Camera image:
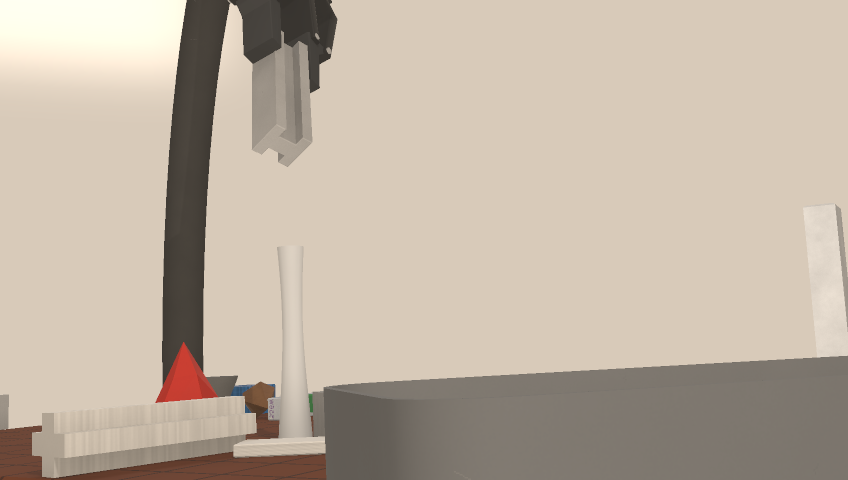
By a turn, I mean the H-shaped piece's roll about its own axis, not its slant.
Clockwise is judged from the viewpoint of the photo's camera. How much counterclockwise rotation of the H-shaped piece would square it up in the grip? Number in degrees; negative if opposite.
-19

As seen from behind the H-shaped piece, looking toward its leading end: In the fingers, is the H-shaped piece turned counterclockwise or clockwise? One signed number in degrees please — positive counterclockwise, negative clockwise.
-19
